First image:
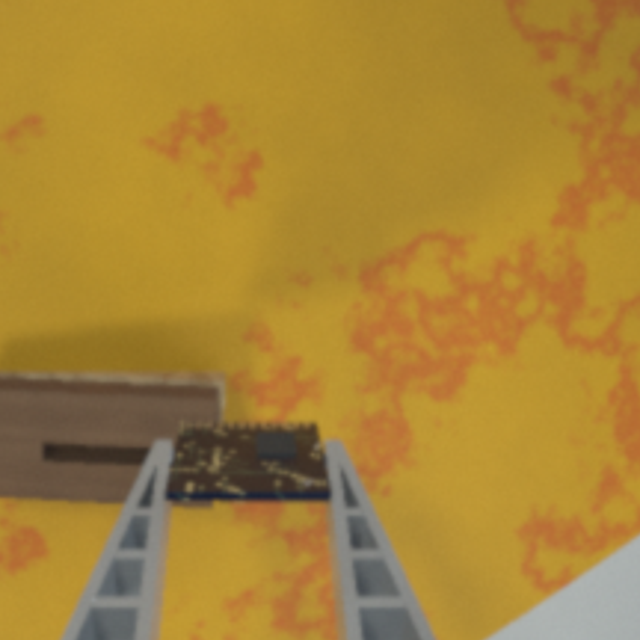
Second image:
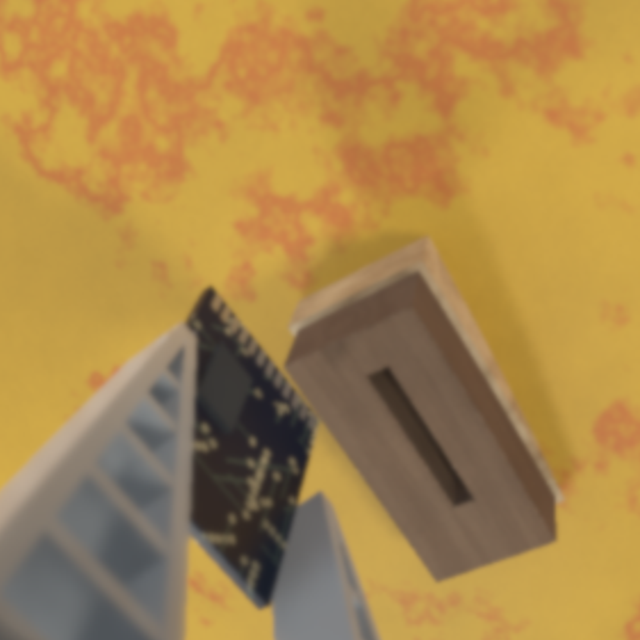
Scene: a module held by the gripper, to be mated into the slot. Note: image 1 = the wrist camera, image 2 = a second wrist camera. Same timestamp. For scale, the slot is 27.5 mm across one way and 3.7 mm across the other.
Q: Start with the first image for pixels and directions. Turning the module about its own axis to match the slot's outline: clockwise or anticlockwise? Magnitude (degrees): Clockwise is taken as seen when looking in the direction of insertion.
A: clockwise, 3°

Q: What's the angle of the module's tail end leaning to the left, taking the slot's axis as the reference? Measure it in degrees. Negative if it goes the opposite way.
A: 0

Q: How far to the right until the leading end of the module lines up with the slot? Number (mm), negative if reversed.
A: -27.6

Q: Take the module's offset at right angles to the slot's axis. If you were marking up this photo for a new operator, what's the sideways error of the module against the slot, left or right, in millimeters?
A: Right, 27.6 mm

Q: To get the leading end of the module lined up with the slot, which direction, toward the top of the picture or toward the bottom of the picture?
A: down

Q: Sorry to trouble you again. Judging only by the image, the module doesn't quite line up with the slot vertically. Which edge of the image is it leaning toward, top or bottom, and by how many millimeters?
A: Top, 8.0 mm

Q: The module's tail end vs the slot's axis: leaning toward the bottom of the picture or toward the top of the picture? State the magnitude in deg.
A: down, 3°

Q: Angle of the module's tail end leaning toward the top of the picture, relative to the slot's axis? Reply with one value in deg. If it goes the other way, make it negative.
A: -3

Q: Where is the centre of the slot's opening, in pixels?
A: (110, 455)

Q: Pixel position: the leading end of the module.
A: (248, 426)

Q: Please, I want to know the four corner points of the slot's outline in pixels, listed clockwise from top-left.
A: (42, 443), (179, 449), (178, 467), (42, 461)

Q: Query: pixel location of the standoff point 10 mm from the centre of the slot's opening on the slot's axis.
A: (103, 469)

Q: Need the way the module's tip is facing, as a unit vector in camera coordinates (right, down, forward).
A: [0.00, -0.29, 0.96]

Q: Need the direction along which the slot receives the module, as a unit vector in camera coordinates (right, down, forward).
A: [0.00, -0.25, 0.97]

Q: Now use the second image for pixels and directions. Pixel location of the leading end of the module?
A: (263, 356)

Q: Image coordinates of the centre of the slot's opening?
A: (422, 440)

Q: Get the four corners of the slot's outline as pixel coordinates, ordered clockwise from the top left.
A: (366, 376), (387, 367), (474, 500), (454, 507)

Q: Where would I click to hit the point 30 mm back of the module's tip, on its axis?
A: (213, 485)

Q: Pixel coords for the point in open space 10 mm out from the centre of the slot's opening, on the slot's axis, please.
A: (416, 480)

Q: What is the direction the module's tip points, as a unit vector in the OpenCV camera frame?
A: [0.22, -0.55, 0.80]

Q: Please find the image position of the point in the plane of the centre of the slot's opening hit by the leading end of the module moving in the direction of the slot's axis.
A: (276, 326)

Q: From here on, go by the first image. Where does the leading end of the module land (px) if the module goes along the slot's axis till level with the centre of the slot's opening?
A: (248, 416)

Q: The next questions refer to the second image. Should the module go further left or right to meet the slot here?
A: right

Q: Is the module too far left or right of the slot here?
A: left

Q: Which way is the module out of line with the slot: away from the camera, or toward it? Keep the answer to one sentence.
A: It is out of line toward the camera.

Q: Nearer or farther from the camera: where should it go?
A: farther

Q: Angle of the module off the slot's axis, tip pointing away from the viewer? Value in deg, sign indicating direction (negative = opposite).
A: 2

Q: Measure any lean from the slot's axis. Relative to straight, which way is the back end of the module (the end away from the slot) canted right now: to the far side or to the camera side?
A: Camera side
